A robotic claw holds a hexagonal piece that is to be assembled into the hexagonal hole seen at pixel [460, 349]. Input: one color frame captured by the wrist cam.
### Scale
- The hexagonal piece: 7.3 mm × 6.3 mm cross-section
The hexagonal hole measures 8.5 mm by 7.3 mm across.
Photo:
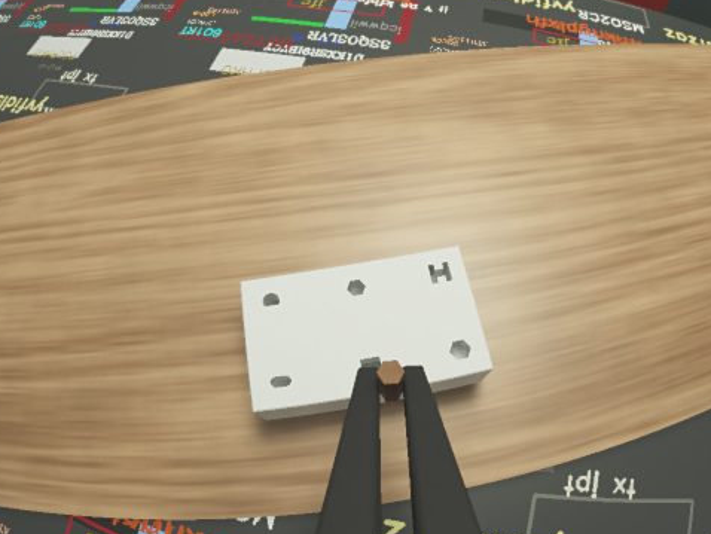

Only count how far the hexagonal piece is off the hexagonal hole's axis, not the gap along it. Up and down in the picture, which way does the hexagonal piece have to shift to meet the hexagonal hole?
Up
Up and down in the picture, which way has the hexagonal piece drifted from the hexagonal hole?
Down
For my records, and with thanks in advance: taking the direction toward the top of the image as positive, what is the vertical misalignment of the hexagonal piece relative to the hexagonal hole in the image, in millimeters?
-20 mm
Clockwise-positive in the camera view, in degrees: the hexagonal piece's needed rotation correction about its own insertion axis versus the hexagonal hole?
-9°
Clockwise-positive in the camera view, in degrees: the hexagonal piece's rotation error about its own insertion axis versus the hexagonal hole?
9°
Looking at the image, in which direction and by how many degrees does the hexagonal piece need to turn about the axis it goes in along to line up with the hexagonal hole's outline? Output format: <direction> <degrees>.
counterclockwise 9
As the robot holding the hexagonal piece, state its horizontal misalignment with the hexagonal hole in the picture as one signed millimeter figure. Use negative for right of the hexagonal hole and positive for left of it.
+26 mm
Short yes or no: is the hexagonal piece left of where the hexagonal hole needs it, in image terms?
Yes
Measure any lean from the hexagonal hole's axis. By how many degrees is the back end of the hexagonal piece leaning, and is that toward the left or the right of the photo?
2°, toward the left.
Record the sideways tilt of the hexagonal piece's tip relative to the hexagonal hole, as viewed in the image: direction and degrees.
Right, 2°
